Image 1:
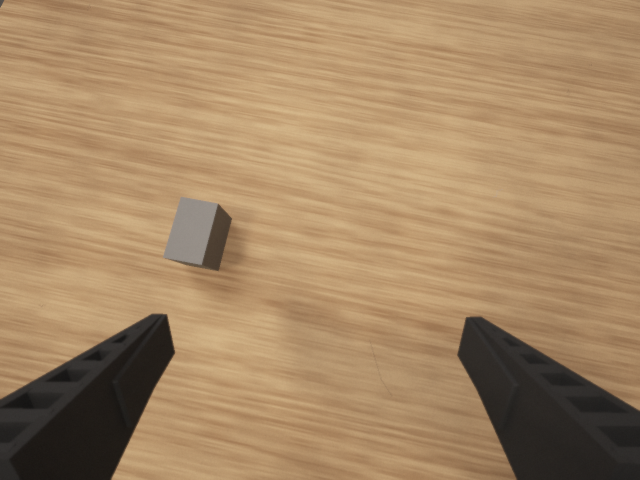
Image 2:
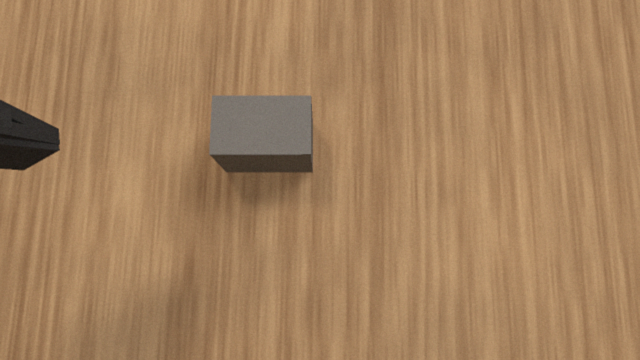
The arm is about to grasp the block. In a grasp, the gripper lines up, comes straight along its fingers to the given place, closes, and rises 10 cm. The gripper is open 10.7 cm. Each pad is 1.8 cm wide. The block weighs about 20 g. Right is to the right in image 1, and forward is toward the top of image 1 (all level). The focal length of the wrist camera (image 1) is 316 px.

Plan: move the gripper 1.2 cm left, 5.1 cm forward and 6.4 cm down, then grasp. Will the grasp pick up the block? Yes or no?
No

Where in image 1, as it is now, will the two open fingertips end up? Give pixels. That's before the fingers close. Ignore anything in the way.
[207, 237] and [385, 239]

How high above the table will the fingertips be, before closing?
1.1 cm

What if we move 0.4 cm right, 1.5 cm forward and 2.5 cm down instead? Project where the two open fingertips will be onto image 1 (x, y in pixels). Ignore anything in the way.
[208, 294] and [442, 296]

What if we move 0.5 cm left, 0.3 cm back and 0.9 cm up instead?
[145, 344] and [459, 346]

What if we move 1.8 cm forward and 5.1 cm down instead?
[216, 291] and [414, 293]

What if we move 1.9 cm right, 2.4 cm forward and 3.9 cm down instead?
[248, 278] and [459, 280]

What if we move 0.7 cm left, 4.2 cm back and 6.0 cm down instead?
[201, 407] and [404, 408]

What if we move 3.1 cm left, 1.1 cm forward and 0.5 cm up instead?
[82, 301] and [379, 304]

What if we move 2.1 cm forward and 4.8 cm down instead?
[216, 286] and [417, 288]
